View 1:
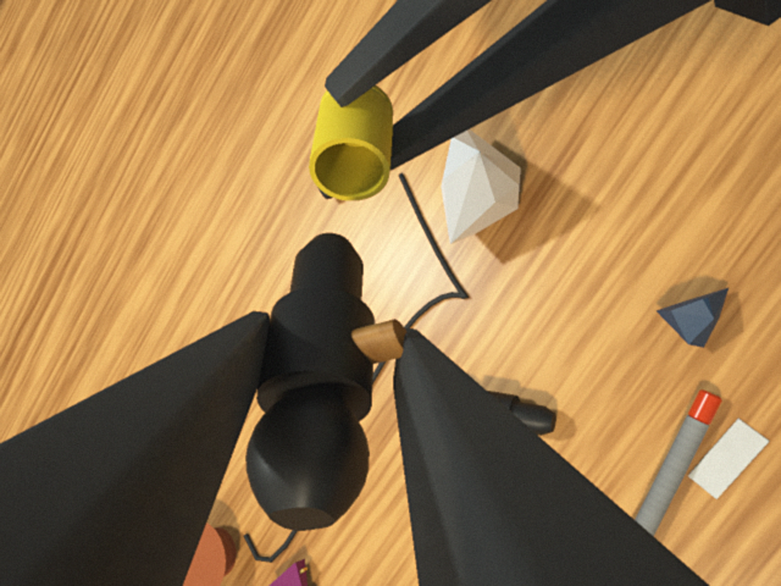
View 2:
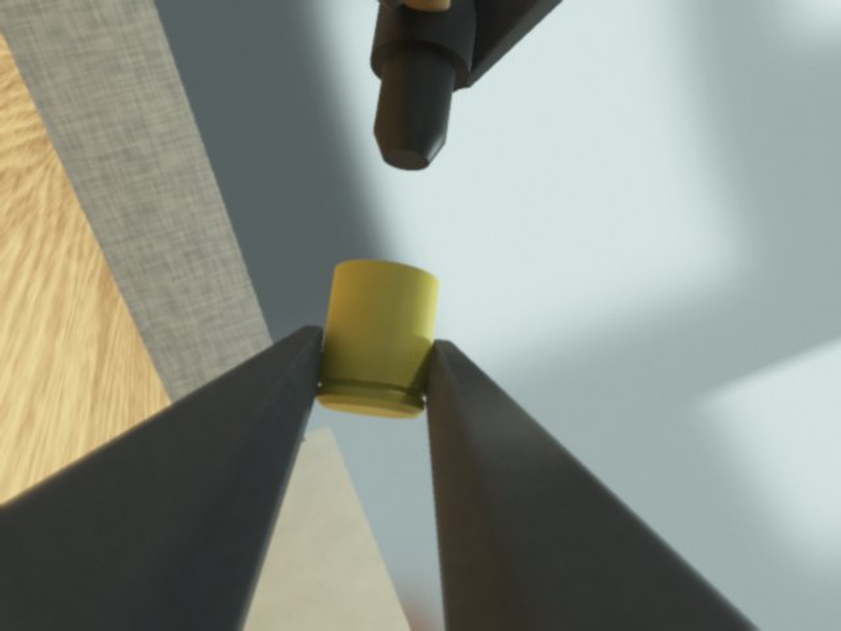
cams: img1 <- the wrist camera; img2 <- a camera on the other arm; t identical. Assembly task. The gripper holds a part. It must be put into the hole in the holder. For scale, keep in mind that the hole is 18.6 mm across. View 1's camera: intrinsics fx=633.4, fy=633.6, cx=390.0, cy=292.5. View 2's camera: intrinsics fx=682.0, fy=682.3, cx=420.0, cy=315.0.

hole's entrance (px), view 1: (349,171)
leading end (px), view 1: (330,248)
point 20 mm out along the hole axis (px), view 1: (342,224)
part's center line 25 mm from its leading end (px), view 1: (322,331)
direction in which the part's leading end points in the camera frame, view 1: [0.02, -0.76, 0.65]
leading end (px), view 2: (405,160)
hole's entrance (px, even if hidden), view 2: (387,277)
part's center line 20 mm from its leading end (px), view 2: (418,78)
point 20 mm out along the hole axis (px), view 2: (399,187)
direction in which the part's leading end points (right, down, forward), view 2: [-0.13, 0.97, -0.21]
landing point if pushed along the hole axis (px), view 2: (389,280)
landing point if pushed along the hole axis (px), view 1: (341,172)
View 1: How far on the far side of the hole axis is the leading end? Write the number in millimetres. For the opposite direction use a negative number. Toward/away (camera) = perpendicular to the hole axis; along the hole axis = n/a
1.0
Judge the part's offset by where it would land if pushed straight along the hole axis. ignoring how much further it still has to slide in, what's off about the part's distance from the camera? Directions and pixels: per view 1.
it's too far
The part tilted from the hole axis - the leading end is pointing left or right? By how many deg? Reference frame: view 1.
left, 1°
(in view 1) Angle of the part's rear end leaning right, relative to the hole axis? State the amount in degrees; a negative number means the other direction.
1
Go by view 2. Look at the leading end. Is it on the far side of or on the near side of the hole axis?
far side
